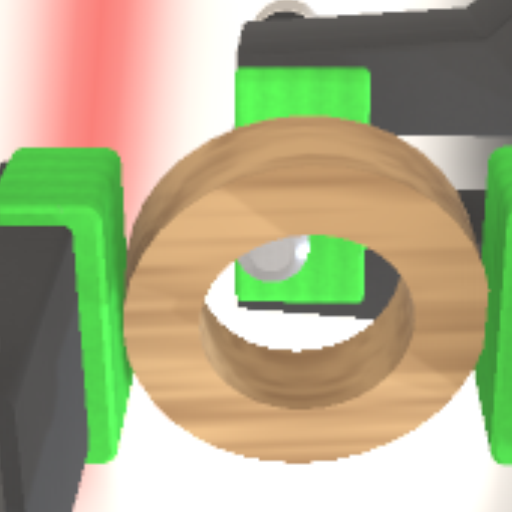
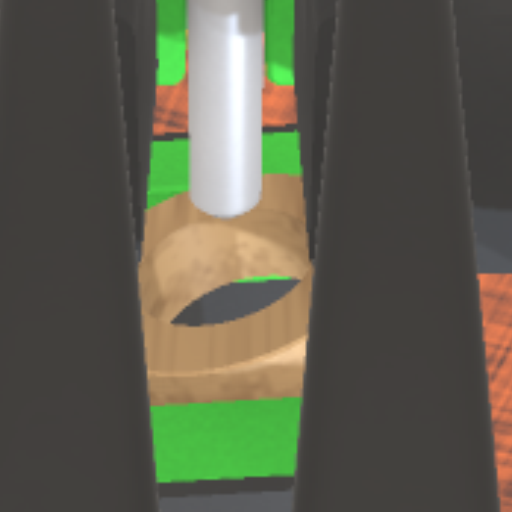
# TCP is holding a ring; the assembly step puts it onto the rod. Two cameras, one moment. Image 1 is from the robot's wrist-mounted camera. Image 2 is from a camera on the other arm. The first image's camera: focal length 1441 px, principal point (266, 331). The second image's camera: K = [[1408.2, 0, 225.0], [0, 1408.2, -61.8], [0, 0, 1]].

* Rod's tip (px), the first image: (271, 252)
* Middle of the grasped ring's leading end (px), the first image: (300, 268)
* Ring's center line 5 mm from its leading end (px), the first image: (304, 300)
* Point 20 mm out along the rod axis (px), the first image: (265, 331)
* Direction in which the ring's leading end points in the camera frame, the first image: [-0.05, -0.59, 0.80]
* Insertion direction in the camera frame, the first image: [0.03, -0.37, 0.93]
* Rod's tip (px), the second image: (225, 206)
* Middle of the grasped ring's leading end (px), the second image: (224, 263)
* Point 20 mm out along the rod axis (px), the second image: (225, 358)
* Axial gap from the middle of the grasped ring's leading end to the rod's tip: 4.9 mm
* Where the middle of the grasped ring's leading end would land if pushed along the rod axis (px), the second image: (224, 224)
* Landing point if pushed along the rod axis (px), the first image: (300, 251)
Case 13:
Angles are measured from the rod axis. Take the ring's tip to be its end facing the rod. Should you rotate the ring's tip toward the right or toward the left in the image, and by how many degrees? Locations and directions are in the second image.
Toward the right, 15°
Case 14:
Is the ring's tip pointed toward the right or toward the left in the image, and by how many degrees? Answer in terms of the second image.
Toward the left, 15°
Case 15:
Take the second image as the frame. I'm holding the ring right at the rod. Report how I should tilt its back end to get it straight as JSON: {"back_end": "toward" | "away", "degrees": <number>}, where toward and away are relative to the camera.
{"back_end": "away", "degrees": 5}
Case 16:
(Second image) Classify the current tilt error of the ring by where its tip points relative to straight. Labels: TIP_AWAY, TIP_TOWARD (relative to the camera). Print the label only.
TIP_AWAY
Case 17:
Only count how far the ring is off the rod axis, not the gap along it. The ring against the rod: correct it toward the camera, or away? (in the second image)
away
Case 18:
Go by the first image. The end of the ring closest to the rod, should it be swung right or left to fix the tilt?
It should be swung right.
